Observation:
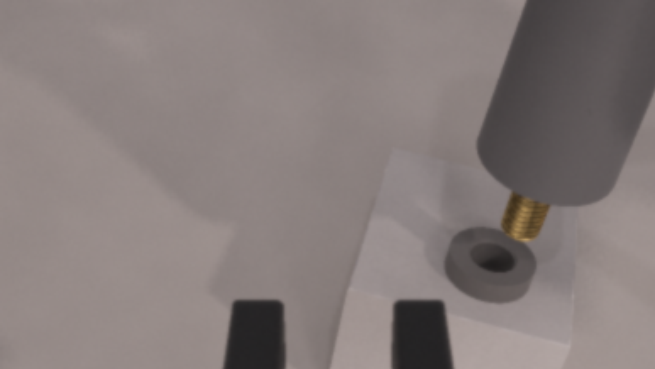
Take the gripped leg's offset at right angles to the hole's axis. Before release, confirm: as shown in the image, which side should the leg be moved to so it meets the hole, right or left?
Left
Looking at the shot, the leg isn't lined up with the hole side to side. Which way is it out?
Right
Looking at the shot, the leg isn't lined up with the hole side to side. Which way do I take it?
Left
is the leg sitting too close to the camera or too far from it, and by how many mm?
too close to the camera, 2.8 mm
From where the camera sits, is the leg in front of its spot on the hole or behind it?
in front
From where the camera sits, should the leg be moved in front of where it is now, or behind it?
behind
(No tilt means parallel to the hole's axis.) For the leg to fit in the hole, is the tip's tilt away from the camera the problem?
Yes
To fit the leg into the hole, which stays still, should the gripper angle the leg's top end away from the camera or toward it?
Angle the top end 3 degrees away from the camera.
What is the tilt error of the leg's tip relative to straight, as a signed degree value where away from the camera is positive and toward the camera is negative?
+3°
